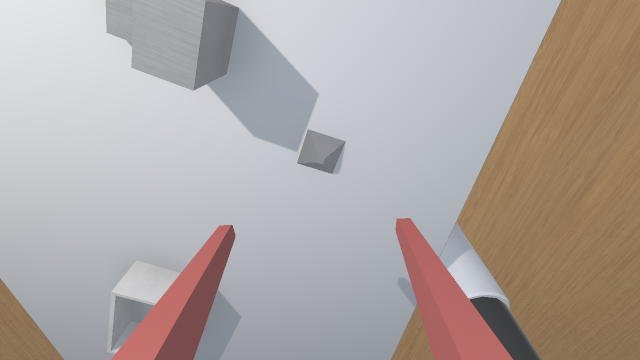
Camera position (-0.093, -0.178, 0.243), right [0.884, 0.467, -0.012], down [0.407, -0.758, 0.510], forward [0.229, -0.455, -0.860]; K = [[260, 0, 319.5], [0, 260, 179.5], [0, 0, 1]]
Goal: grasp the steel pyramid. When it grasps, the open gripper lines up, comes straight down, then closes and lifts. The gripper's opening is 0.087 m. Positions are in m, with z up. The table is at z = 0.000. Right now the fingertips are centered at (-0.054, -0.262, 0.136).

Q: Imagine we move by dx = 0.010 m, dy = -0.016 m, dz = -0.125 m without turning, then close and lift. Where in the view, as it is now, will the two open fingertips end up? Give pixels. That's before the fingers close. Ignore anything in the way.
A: (275, 158) and (364, 154)

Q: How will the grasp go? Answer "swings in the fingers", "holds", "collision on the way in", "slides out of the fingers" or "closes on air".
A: slides out of the fingers
